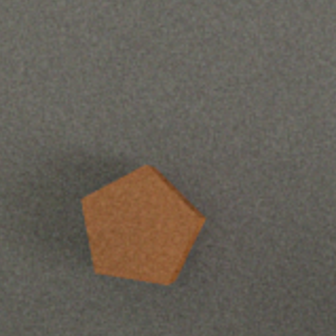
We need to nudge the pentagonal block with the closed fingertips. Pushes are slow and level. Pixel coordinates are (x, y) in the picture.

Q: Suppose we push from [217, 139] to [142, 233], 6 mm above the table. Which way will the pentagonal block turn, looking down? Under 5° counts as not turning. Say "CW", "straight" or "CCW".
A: straight
